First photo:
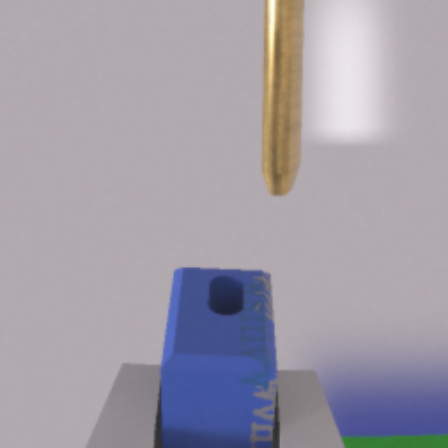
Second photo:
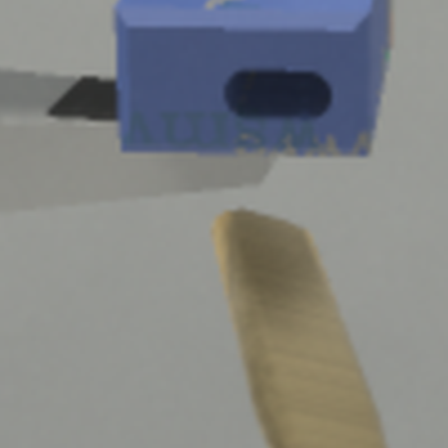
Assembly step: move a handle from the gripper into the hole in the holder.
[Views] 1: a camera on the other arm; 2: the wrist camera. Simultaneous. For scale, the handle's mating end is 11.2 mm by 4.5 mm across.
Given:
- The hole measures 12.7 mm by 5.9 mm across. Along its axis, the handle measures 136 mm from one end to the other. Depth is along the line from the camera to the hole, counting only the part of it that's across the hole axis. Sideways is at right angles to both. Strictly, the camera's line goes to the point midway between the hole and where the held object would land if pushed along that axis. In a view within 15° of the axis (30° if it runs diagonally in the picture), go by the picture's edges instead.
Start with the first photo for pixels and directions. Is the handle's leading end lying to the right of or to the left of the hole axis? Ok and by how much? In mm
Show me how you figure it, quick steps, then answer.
Leading end at (281, 191), hole at (226, 294)
Gap along the axis ≈ 19.8 mm
Pushed straight in, it lands at (273, 296)
Its miss has a component of 47.0 px right
Scale that way ≈ 5.86 px/mm
Offset = 47.0 / 5.86 = 8.0 mm
Answer: 8.0 mm right

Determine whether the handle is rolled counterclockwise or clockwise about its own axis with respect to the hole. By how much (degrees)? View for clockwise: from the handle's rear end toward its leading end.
18° clockwise

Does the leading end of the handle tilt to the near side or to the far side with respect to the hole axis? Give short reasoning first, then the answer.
If it were straight, the handle would be seen about 65° from end-on
It's seen about 78° from end-on
Its rear end leans 78 - 65 = 13° to the far side, so its leading end points to the near side
Answer: Near side

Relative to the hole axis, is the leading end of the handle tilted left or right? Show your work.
Leading end at (281, 191)
20 mm back along its center line: (283, 66)
If it were straight, that would be at (290, 71)
The difference has a component of 6.2 px left
At about 6.51 px/mm, that's 6.2 / 6.51 = 1.0 mm
Its rear end leans asin(1.0 / 20) = 3° that way, so its leading end points right
Answer: Right
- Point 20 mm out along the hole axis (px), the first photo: (230, 188)
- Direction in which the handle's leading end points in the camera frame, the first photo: [-0.02, 0.99, 0.15]
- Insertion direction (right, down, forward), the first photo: [-0.08, 0.93, 0.36]
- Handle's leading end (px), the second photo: (259, 225)
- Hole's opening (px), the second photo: (278, 94)
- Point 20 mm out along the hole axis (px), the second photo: (257, 155)
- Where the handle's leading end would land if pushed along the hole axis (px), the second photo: (279, 160)
